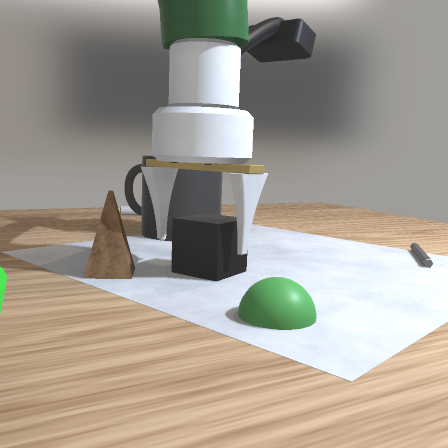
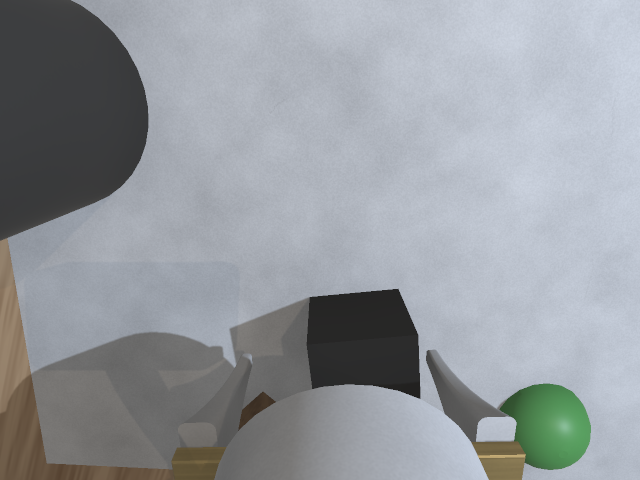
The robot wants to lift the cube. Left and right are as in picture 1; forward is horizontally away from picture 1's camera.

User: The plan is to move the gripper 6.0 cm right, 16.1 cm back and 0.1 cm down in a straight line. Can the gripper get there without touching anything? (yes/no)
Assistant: no
